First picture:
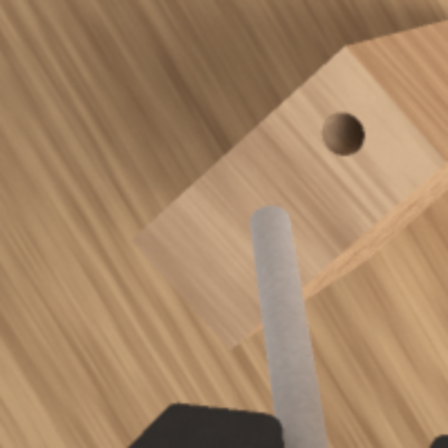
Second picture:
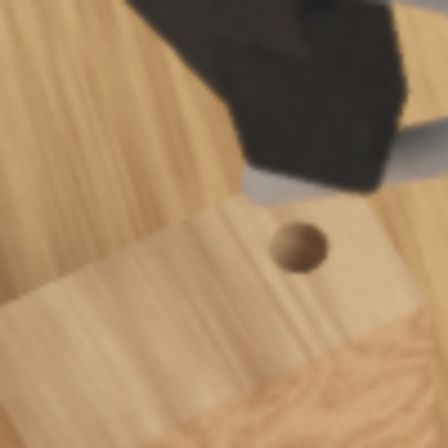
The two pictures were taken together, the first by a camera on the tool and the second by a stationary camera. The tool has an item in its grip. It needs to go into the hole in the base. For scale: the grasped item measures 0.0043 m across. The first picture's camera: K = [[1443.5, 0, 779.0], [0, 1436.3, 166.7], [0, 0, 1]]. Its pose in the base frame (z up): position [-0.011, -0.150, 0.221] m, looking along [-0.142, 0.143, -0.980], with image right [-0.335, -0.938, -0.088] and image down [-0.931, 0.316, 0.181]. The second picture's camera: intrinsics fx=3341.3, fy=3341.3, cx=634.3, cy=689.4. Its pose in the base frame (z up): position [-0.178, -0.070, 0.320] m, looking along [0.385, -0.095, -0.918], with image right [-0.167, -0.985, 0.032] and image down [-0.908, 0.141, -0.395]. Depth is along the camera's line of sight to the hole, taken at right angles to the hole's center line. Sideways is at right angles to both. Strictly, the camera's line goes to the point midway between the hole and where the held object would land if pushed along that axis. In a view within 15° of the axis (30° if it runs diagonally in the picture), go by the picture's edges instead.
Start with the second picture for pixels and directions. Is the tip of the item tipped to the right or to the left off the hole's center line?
left
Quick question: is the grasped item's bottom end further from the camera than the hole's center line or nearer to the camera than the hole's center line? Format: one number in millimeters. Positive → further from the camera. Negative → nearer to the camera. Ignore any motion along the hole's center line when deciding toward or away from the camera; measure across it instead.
-6
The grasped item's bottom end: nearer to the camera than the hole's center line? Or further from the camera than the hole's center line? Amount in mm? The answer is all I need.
6 mm nearer
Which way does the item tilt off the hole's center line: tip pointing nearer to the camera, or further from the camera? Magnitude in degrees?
31° further
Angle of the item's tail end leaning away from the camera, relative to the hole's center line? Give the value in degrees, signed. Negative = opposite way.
-31
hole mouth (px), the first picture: (343, 134)
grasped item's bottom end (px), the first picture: (269, 221)
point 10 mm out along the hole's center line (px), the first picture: (310, 147)
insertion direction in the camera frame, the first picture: [0.09, -0.18, 0.98]
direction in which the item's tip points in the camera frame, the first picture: [-0.36, -0.52, 0.78]
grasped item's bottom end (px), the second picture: (264, 183)
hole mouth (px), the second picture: (299, 247)
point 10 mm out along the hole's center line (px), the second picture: (292, 190)
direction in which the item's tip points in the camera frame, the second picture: [-0.39, -0.08, 0.92]
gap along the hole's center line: 21 mm
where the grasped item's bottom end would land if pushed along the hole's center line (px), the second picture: (280, 306)
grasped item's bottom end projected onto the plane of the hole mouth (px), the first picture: (343, 184)
